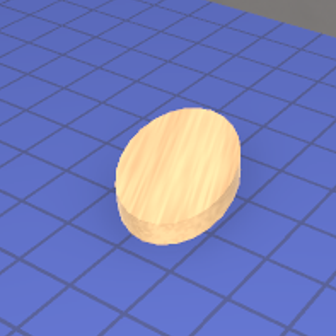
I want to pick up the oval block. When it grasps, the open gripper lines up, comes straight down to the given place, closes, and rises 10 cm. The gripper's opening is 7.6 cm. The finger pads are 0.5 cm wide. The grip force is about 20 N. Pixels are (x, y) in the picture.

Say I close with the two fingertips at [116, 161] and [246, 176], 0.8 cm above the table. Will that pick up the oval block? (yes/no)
yes
